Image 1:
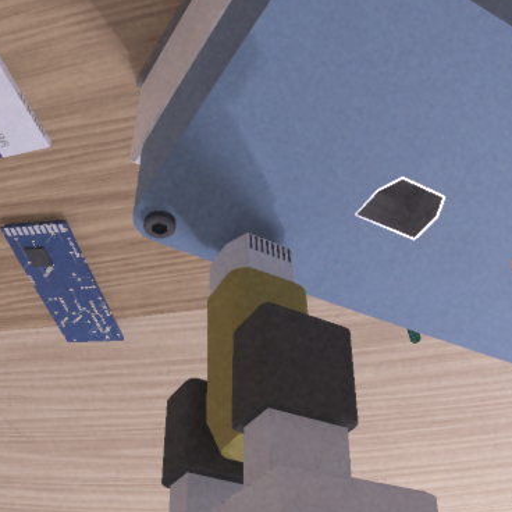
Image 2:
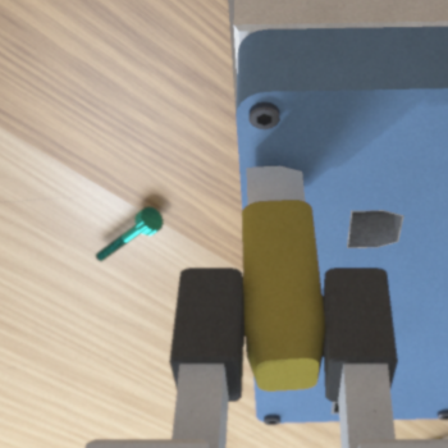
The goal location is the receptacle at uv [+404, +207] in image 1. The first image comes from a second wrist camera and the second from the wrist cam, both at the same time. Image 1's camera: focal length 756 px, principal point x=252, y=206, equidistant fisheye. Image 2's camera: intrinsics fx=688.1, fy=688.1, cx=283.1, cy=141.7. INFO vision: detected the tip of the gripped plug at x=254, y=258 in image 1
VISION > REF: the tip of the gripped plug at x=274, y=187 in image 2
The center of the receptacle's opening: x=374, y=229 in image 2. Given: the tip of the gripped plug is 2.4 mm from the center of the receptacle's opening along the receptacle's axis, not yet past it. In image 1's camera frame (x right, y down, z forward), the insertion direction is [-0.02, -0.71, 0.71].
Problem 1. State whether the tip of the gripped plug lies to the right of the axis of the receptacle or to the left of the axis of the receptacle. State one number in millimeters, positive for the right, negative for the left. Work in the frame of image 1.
-30

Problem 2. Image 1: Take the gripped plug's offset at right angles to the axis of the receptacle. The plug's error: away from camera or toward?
Away from the camera.

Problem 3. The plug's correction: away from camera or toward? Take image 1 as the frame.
Toward the camera.

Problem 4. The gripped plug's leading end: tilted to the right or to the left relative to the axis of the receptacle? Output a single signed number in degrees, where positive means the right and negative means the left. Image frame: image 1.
-1.2

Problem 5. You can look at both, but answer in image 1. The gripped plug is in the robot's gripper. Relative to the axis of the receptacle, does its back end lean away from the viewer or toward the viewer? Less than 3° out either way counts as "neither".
neither
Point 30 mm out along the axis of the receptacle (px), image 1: x=431, y=338
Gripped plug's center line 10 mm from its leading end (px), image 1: x=256, y=298
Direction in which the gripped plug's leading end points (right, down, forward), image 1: [-0.03, -0.69, 0.73]
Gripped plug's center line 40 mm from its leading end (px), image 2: x=286, y=366
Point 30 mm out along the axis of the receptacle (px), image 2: x=392, y=348
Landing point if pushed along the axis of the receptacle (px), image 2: x=274, y=178
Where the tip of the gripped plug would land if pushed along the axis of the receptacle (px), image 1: x=254, y=249

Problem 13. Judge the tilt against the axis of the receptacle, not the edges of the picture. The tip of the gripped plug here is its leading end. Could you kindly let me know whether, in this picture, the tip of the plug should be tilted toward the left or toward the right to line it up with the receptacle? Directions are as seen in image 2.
The tip should be tilted toward the right.

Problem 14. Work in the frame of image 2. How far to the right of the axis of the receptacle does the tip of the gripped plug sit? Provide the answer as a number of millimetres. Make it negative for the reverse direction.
-21
